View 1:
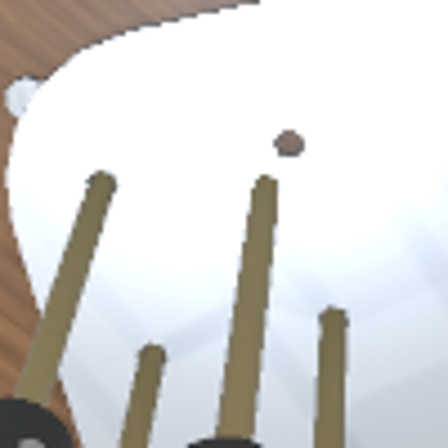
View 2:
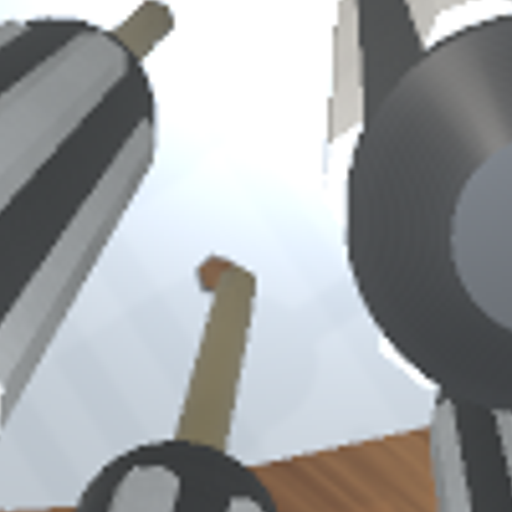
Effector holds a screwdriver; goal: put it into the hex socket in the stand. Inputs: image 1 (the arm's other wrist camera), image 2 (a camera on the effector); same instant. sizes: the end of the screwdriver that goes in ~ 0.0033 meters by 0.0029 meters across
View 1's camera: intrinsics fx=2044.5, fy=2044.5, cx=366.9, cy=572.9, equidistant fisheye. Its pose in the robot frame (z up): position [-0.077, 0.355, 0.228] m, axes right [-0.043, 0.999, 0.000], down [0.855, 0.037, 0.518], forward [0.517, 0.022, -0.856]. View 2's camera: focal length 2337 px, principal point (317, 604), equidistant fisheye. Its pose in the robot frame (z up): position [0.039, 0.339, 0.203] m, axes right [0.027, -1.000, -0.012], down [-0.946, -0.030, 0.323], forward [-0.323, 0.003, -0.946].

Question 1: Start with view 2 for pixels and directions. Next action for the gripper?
Twist the screwdriver 12° counterclockwise, as seen from its rear end. Move the screwdriver 2.2 mm left and 1.4 mm down in the image. Then push it straight in.
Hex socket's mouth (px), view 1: (289, 144)
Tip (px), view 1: (266, 186)
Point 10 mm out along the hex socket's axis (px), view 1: (286, 173)
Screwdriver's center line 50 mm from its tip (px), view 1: (241, 381)
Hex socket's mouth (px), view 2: (217, 276)
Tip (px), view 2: (237, 283)
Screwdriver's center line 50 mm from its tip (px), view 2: (201, 439)
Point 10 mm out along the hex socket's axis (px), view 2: (211, 299)
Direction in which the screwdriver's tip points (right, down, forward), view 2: [0.01, -0.32, 0.95]
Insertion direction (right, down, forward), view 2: [0.01, -0.32, 0.95]
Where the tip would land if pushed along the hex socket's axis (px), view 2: (243, 261)
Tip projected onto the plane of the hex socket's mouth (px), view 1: (270, 155)
